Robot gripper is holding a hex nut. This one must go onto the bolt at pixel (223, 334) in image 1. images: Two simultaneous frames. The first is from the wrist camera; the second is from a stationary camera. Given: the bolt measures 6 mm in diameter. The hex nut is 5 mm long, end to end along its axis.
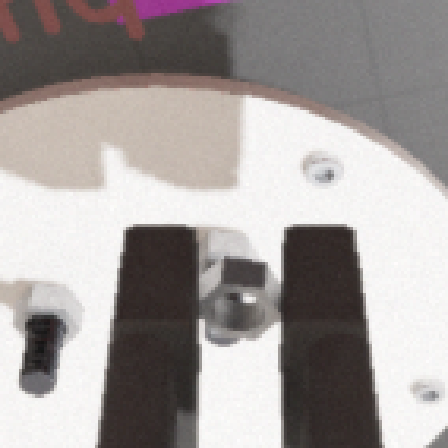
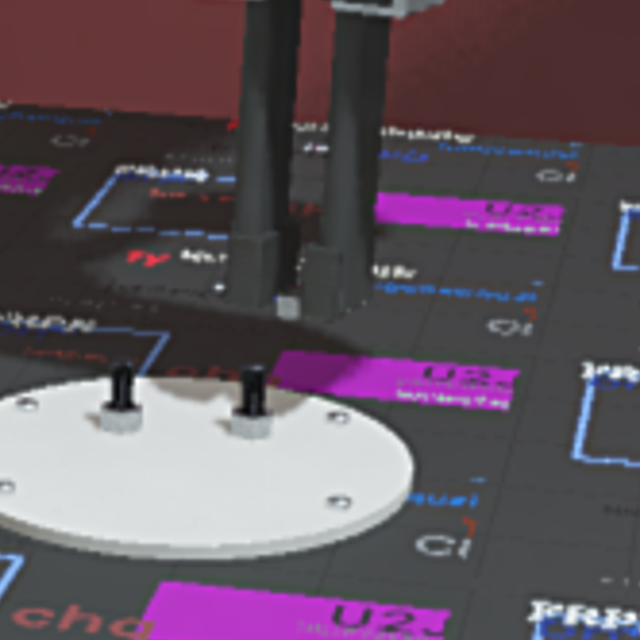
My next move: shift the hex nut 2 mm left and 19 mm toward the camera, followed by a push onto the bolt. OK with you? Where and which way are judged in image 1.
No. That move goes the wrong way. Tilt the hex nut's rear end 4 degrees right, pivoting on its leading end. Move the hex nut 2 mm left and 19 mm away from the camera. Then slide it straight on.
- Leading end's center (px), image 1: (241, 283)
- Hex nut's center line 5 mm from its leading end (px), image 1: (238, 312)
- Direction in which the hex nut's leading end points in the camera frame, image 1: [0.08, -0.65, 0.75]
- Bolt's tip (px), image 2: (254, 365)
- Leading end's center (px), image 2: (298, 313)
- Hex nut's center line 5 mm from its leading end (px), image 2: (297, 292)
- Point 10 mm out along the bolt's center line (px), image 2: (256, 324)
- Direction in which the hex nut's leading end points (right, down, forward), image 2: [0.06, 0.94, 0.33]
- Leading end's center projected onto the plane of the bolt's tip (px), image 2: (296, 344)
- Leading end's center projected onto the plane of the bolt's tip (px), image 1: (241, 240)

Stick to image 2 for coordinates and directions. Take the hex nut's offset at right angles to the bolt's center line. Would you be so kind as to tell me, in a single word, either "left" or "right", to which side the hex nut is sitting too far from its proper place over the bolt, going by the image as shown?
right

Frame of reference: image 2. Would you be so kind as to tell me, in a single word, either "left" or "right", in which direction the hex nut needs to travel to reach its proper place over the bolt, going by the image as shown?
left

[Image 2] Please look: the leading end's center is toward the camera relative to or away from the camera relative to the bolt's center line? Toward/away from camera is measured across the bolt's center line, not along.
Away

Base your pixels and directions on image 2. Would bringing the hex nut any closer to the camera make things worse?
No

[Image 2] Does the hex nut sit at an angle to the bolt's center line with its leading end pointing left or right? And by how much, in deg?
Right, 4 degrees
